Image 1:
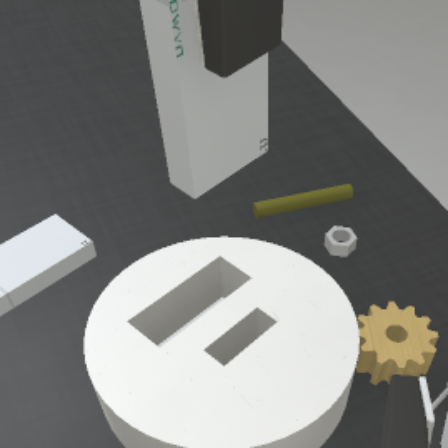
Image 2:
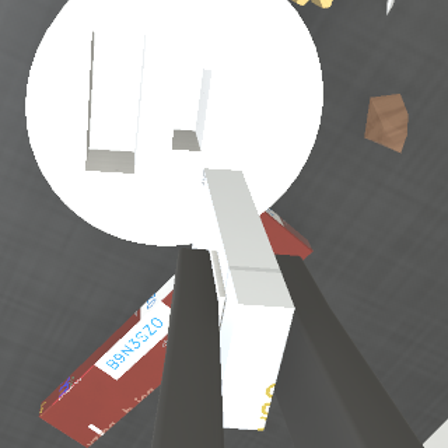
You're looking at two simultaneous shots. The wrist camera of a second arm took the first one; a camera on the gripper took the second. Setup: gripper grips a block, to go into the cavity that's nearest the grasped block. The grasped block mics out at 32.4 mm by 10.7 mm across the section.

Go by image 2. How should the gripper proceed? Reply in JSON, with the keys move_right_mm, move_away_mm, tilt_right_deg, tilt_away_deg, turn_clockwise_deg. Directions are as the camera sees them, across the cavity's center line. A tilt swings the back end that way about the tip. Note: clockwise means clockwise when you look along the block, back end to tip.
{"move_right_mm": 2.4, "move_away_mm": -6.9, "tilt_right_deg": 1, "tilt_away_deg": -2, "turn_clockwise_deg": 0}
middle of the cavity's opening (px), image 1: (241, 335)
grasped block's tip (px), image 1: (220, 166)
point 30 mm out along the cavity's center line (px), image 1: (240, 288)
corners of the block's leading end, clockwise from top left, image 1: (170, 183), (244, 136), (268, 150), (195, 199)
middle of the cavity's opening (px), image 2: (191, 110)
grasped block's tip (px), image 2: (214, 220)
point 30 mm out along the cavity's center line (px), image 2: (197, 133)
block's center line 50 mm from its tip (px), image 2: (239, 321)
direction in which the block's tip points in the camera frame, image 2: [0.06, -0.50, 0.86]
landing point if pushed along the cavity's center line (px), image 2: (189, 128)
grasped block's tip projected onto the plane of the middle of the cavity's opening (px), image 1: (230, 345)
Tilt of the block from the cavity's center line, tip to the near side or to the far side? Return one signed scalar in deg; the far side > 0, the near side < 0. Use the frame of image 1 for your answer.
1.8
